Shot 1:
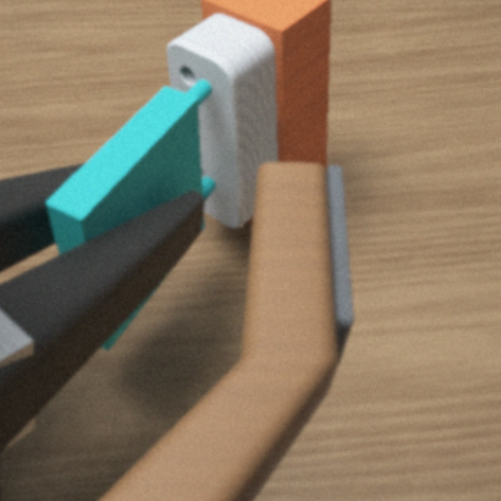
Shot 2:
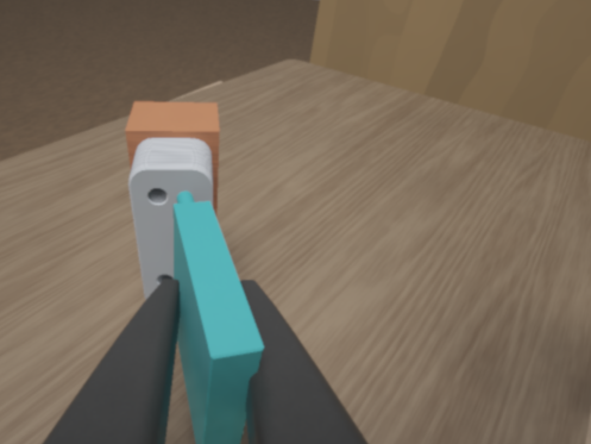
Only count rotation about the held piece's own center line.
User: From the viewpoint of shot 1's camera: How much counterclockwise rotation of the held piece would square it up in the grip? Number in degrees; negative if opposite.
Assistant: 2.7
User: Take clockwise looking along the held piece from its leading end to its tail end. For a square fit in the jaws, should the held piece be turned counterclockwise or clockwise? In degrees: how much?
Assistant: 2.7 degrees clockwise
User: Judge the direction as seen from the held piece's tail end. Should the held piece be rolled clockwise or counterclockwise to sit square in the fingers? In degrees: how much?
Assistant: 2.7 degrees counterclockwise
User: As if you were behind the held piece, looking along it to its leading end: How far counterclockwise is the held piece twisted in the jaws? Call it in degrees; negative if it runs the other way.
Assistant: -2.7
